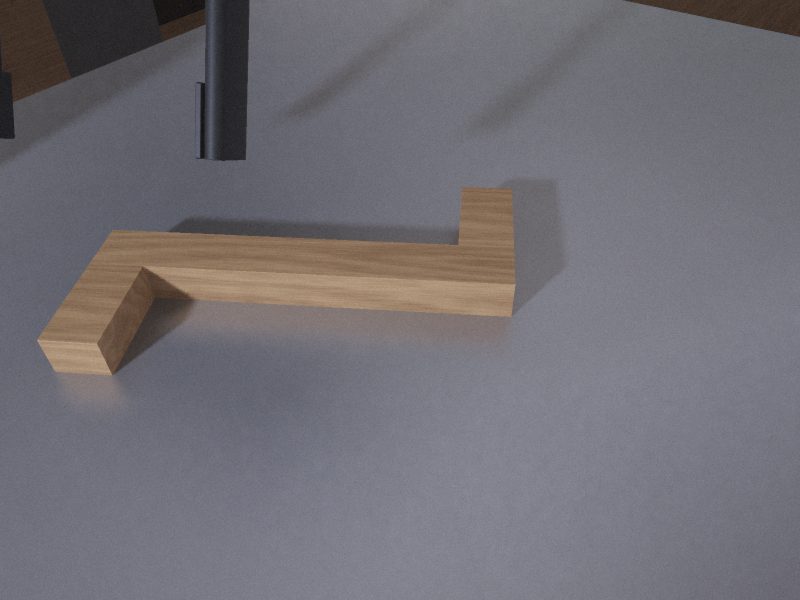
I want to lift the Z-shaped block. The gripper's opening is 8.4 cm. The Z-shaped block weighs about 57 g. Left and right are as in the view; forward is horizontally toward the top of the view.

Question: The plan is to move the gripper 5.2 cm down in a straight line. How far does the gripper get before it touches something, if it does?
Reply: About 4.6 cm
